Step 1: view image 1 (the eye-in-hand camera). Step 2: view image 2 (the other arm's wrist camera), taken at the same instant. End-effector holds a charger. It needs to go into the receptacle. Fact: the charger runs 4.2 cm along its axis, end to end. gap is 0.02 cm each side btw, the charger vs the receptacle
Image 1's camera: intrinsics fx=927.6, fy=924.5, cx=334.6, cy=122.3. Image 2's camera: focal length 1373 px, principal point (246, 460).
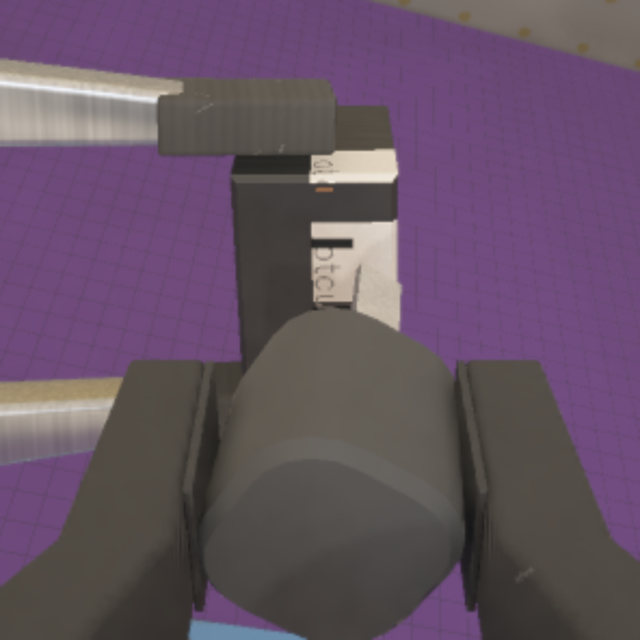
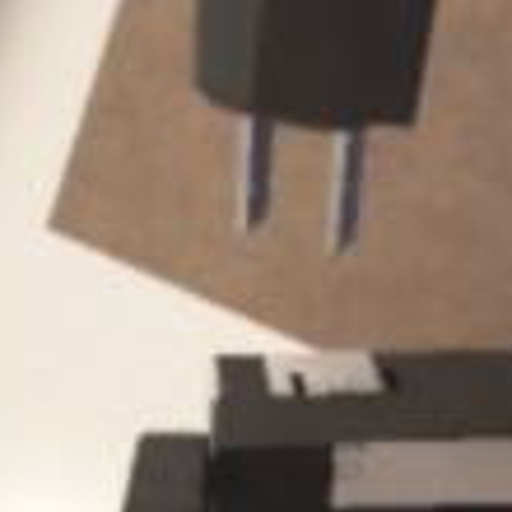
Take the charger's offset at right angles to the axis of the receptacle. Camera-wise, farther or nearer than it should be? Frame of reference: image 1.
Nearer
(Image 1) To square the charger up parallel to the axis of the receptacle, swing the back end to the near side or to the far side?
near side
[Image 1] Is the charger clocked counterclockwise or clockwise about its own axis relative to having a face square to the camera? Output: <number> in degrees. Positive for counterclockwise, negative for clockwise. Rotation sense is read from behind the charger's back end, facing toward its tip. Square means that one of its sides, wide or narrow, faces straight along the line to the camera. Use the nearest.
-26
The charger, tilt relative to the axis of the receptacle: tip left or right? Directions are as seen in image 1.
right
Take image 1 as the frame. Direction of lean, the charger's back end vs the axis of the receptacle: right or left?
left
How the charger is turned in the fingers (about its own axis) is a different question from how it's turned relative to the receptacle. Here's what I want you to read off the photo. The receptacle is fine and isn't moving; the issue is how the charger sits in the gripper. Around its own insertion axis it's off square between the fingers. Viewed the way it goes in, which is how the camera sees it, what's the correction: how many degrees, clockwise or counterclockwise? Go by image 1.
31 degrees counterclockwise
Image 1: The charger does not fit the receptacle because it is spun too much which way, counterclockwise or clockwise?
clockwise
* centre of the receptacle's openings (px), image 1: (332, 278)
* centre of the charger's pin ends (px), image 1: (354, 307)
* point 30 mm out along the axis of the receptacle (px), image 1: (331, 398)
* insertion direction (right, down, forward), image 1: [0.00, -0.37, 0.93]
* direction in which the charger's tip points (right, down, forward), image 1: [0.09, -0.40, 0.91]
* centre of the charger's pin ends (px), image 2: (295, 237)
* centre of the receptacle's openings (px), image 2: (344, 381)
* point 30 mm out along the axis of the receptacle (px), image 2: (355, 162)
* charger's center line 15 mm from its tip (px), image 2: (303, 125)
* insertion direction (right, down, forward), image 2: [-0.01, 0.87, 0.48]
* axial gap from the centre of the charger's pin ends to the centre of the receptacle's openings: 19.1 mm
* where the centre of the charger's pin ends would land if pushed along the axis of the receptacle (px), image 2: (291, 372)
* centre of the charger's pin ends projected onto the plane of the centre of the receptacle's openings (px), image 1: (352, 240)
